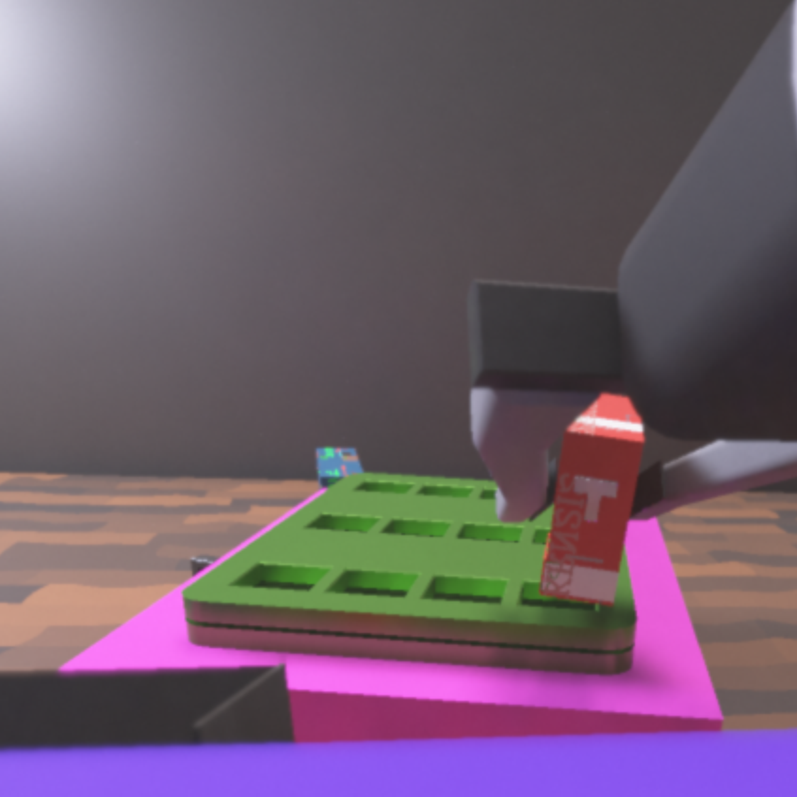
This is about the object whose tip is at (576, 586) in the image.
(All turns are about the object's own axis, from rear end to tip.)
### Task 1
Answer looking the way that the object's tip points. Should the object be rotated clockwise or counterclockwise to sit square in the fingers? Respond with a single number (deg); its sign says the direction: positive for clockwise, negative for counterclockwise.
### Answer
-19

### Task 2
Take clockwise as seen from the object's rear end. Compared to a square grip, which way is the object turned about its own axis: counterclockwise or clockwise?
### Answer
clockwise

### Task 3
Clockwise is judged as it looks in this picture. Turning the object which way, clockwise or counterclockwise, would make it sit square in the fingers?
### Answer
counterclockwise

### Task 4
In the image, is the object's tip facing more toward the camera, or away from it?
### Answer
away
